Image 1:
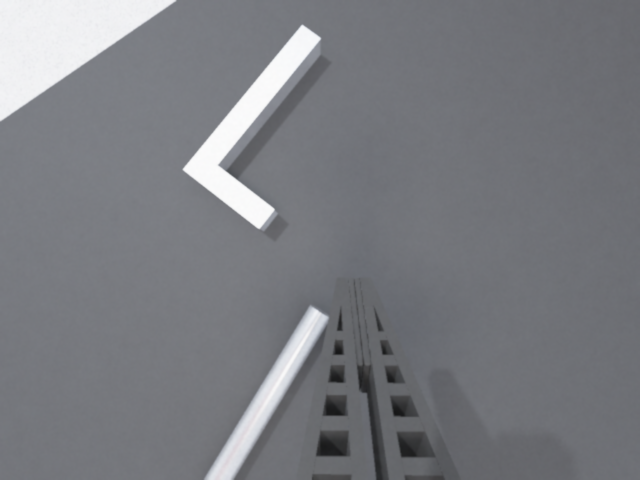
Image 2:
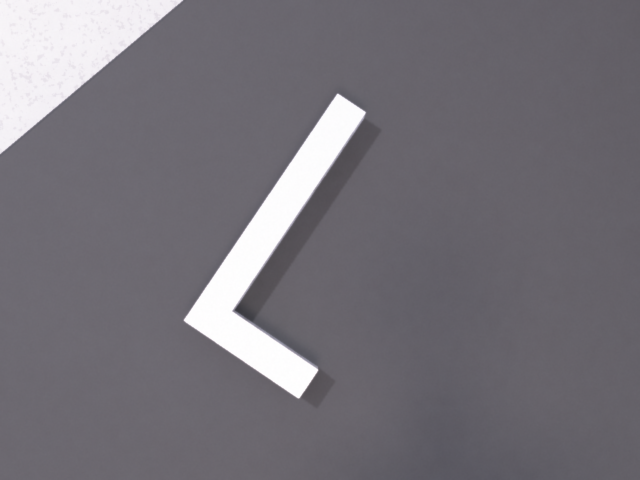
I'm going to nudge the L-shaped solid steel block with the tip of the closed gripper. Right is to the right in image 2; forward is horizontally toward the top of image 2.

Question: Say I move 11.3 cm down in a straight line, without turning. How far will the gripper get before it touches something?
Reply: All the way
